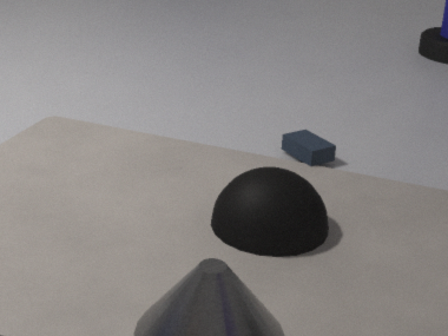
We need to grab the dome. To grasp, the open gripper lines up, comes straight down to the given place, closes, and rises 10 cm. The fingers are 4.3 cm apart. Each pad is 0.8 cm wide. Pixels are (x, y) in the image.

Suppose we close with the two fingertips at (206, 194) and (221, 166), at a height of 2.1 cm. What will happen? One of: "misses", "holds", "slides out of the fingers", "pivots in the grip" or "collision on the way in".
misses
